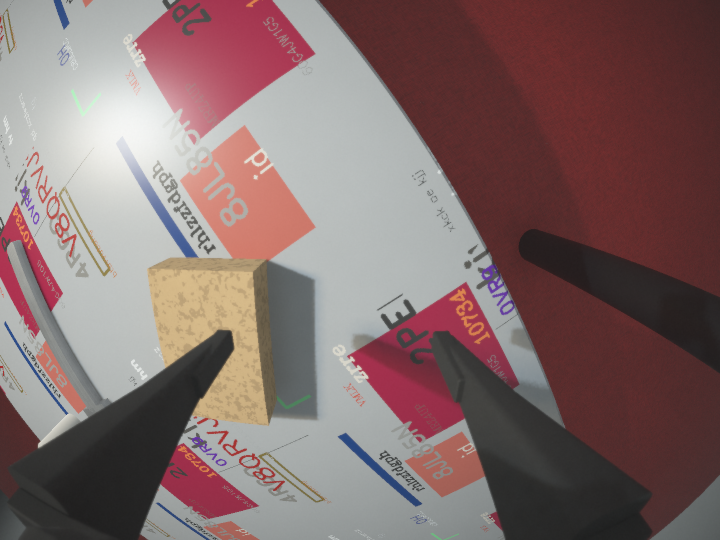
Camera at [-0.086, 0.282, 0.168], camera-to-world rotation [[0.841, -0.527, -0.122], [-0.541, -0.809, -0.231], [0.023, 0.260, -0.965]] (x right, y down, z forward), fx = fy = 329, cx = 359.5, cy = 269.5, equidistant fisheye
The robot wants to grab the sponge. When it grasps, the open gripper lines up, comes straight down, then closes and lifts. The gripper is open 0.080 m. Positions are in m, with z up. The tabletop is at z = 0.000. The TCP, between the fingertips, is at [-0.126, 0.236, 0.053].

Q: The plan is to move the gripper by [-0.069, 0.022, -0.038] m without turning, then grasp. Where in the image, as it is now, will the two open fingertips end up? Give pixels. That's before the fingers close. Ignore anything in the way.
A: [153, 333] and [279, 340]

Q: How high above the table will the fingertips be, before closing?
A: 0.015 m

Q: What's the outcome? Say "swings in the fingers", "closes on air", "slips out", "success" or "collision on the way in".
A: success

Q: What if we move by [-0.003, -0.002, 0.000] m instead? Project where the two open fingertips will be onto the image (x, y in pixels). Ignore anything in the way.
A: [231, 346] and [427, 347]

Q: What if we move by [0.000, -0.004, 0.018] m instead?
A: [226, 370] and [447, 372]

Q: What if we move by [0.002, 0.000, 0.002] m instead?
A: [234, 340] and [436, 341]

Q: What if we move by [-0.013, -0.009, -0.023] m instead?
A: [241, 345] and [406, 347]
